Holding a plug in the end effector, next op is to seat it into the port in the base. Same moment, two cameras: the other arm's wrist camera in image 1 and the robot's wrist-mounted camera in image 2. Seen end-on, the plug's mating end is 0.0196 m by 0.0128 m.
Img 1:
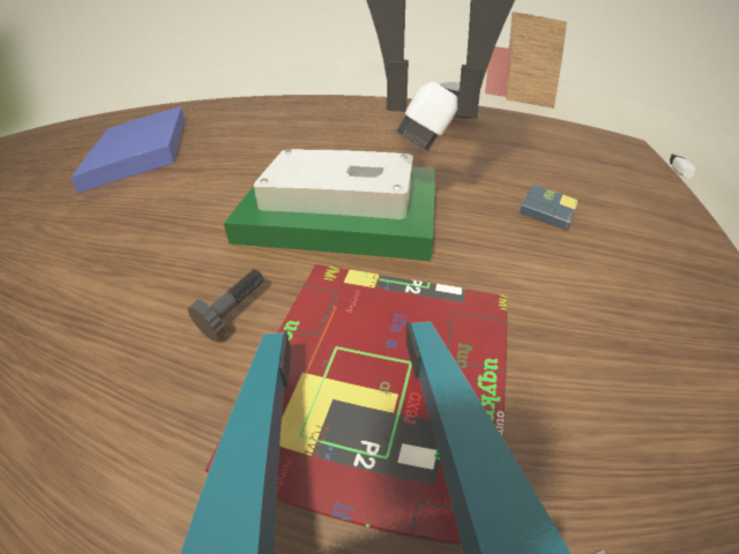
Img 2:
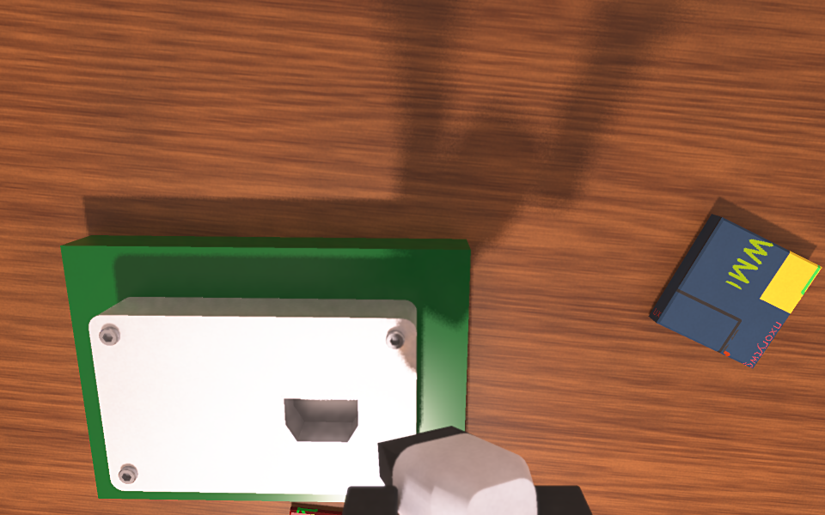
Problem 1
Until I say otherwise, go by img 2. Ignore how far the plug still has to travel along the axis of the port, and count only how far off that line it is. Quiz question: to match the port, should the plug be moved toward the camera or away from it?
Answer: Away from it
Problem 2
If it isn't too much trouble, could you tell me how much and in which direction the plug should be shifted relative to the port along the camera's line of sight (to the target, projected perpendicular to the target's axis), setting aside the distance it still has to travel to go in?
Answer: 5.7 mm away from the camera
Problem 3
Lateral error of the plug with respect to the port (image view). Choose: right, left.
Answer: Right
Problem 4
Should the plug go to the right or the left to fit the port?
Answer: It should go to the left.
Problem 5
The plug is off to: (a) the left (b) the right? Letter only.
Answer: b
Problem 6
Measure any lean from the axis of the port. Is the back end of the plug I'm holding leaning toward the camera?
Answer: Yes.
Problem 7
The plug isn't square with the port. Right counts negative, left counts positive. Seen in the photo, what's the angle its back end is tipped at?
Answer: -25°
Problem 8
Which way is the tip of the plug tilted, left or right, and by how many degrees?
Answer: Left, 25 degrees
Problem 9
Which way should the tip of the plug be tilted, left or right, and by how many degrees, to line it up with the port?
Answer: Right, 25 degrees
